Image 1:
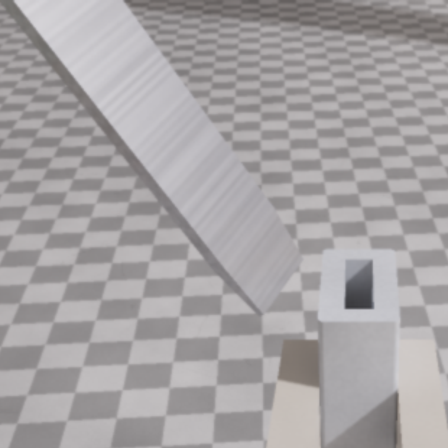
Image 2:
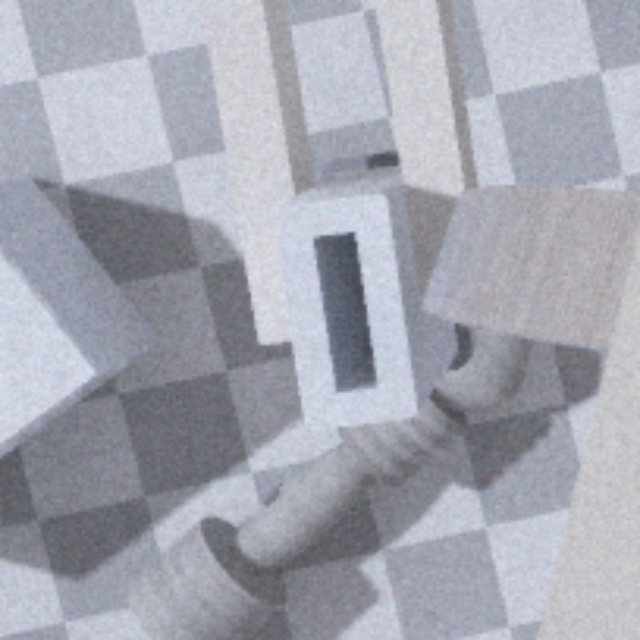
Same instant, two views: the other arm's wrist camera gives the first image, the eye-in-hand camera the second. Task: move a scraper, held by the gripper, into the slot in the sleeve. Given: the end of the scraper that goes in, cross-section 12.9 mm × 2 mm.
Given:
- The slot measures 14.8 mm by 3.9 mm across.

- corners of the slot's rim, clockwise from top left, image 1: [345, 259], [372, 259], [374, 309], [343, 309]
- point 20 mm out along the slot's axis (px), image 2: [302, 353]
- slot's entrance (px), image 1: [359, 282]
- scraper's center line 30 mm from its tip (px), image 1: [135, 94]
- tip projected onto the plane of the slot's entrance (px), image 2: [447, 248]
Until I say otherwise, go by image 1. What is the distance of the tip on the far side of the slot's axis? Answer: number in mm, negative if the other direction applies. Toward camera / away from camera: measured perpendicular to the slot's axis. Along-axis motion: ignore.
-4.4
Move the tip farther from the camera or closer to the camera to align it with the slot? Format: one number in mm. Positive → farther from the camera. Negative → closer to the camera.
+4.4
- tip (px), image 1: [281, 287]
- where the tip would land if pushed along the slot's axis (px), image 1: [282, 299]
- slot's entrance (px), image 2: [345, 312]
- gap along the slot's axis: 1.8 mm
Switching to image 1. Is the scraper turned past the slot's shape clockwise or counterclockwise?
clockwise
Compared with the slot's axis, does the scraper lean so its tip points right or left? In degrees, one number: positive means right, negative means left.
+32.4
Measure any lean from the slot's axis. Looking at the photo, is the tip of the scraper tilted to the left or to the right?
To the right.
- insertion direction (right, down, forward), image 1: [0.00, 0.86, 0.52]
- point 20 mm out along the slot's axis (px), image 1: [359, 140]
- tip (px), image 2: [445, 251]
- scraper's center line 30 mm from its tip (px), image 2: [605, 269]
